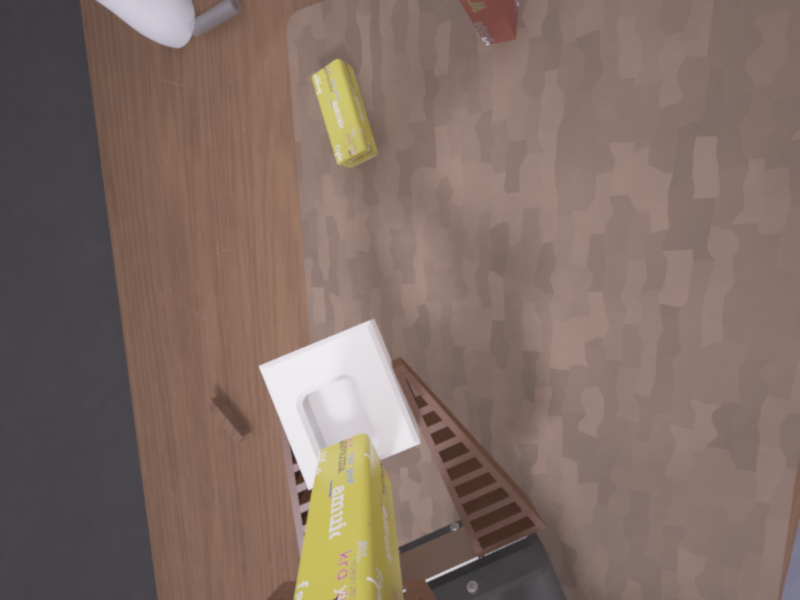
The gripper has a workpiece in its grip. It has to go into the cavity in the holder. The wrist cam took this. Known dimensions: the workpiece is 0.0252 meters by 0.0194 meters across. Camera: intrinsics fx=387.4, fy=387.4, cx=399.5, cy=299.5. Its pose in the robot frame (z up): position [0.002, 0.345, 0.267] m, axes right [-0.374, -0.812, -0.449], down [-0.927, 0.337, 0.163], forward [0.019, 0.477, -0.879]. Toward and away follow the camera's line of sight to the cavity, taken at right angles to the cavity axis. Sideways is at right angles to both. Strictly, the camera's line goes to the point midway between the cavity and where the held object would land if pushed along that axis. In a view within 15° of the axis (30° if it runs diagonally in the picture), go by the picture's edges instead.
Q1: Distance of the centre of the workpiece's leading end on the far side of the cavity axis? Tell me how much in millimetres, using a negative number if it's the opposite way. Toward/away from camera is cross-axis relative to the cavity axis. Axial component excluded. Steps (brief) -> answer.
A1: Tip at (355, 467), cavity at (338, 421)
Gap along the axis ≈ 8.7 mm
Pushed straight in, it lands at (357, 458)
Its miss has a component of 28.0 px away from the camera
Scale that way ≈ 2.62 px/mm
Offset = 28.0 / 2.62 = 10.7 mm
=> 10.7

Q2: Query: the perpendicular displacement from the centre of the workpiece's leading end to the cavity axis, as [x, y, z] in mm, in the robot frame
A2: [16.0, 1.4, 0.8]

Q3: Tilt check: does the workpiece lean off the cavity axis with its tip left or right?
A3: left

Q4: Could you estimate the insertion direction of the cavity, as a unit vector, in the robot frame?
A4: [0.00, 0.49, -0.87]

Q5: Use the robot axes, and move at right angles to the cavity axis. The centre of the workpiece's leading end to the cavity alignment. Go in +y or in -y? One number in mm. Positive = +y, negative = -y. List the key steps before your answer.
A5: Move right ≈ -12.0 mm, along [-0.68, -0.64, -0.36]
Move away from the camera ≈ -10.7 mm, along [-0.73, 0.59, 0.33]
y: -12.0 × -0.64 + -10.7 × 0.59 = 1.4 mm
=> 1.4

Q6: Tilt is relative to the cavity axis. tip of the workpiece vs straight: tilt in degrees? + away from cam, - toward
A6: -12°

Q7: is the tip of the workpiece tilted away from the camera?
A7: no

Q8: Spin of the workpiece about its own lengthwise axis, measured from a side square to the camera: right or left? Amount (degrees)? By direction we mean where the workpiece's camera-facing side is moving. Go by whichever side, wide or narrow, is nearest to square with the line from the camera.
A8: 24 degrees left

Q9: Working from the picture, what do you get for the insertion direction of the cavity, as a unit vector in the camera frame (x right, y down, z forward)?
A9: [0.00, 0.02, 1.00]

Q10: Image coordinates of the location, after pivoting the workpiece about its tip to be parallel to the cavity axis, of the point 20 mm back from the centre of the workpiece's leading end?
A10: (347, 494)
